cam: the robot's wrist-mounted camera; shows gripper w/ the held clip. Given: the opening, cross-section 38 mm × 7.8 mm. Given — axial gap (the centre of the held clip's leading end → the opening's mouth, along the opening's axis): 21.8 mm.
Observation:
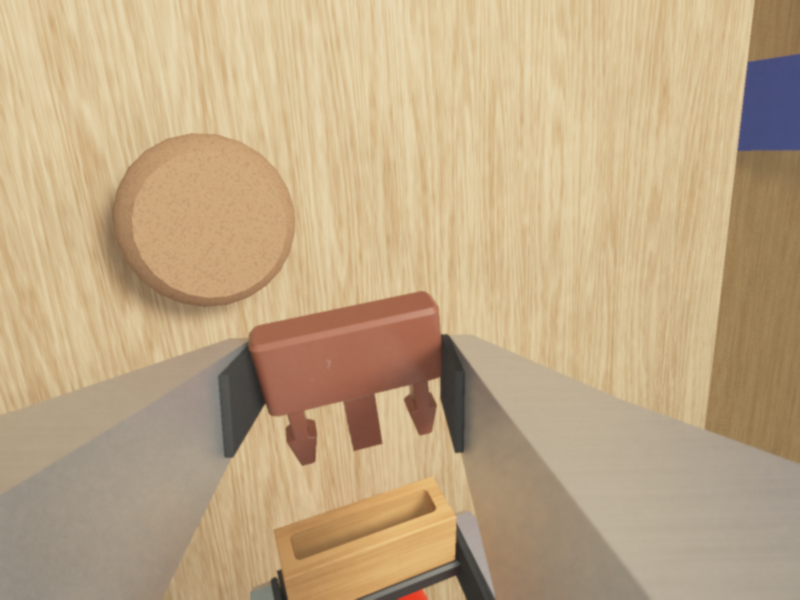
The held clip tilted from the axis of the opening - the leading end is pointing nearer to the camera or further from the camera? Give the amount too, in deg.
Further, 0.5°
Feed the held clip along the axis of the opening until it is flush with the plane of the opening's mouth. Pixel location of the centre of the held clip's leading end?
(370, 498)
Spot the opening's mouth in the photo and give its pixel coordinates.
(365, 522)
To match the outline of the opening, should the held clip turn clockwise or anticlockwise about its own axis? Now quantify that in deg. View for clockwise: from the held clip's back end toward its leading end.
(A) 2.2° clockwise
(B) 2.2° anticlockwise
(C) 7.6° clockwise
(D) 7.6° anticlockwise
D
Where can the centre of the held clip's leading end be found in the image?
(365, 439)
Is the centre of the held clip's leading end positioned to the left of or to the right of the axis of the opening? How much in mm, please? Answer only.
Right, 1.9 mm
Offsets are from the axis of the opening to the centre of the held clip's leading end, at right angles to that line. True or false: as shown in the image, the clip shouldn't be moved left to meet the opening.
False
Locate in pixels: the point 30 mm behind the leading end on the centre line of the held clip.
(348, 342)
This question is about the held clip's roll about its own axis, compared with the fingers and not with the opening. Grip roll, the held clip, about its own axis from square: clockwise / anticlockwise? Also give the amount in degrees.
Anticlockwise, 12.7°
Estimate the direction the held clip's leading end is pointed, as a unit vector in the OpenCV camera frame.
[0.09, 0.85, 0.51]
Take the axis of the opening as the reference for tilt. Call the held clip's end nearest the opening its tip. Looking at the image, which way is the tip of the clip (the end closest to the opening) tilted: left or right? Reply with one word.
right
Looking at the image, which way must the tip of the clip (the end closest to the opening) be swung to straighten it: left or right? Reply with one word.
left
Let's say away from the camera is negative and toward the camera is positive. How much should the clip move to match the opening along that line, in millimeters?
+7.4 mm
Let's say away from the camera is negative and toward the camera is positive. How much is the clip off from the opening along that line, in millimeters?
-7.4 mm
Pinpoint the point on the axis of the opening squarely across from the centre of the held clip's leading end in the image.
(359, 462)
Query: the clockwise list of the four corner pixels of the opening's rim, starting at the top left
(289, 535), (426, 488), (438, 510), (295, 561)
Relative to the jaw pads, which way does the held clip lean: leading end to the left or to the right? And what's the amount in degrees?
Right, 5.4°
